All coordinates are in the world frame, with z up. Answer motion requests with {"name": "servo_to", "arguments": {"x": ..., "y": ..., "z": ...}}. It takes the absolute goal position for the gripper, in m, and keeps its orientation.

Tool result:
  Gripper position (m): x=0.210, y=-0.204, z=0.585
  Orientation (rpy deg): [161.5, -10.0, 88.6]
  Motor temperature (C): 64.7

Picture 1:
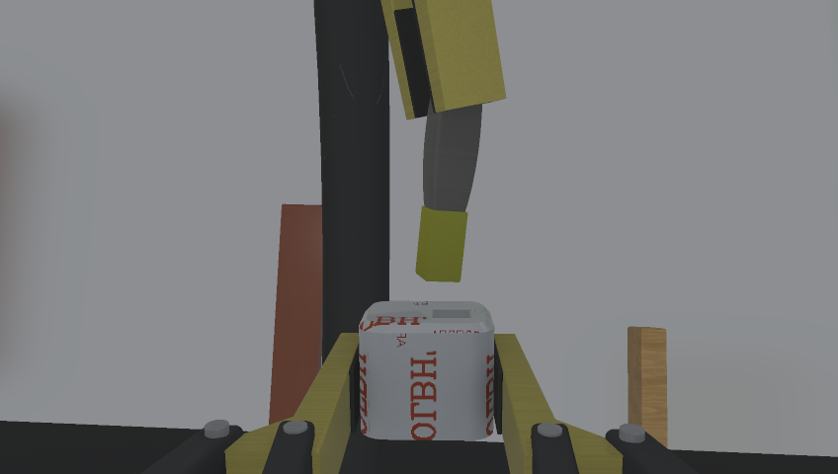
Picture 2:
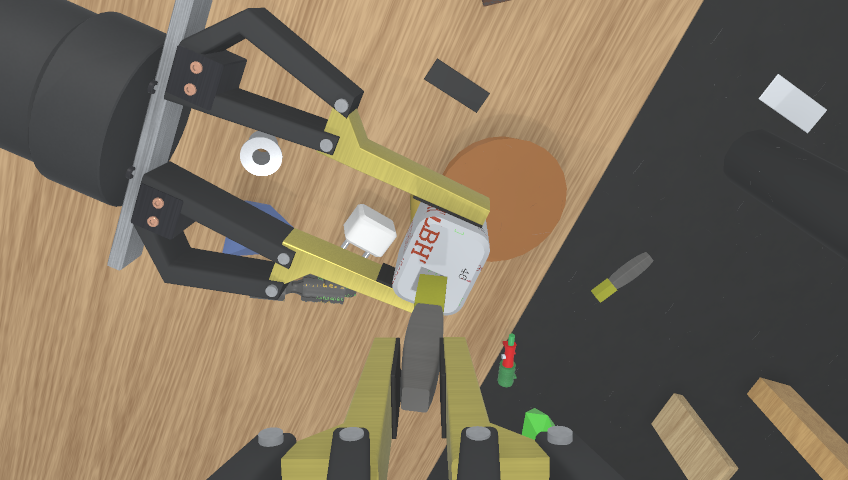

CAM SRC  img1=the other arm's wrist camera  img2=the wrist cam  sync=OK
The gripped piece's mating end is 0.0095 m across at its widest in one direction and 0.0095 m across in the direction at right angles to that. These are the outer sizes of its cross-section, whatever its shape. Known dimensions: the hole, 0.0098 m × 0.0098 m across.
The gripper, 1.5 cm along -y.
{"name": "servo_to", "arguments": {"x": 0.210, "y": -0.219, "z": 0.585}}
